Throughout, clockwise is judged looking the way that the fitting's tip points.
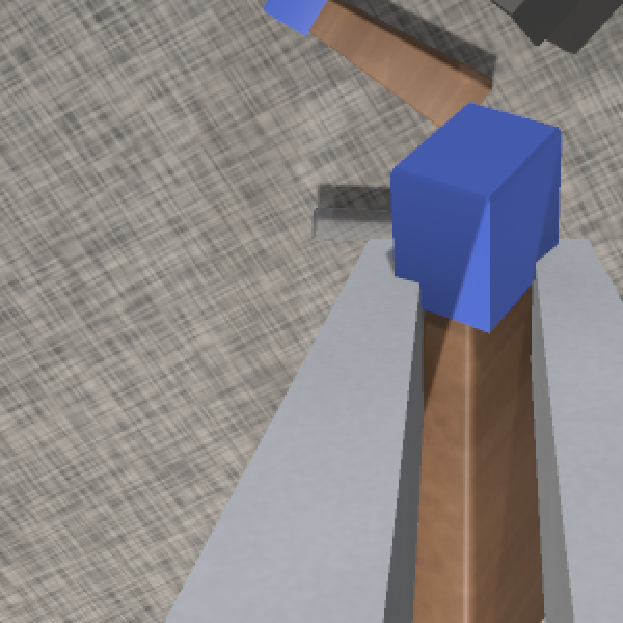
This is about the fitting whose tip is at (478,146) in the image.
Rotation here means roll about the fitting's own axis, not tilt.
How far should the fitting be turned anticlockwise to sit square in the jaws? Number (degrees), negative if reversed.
-29

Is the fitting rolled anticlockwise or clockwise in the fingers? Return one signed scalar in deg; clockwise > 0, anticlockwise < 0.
-29
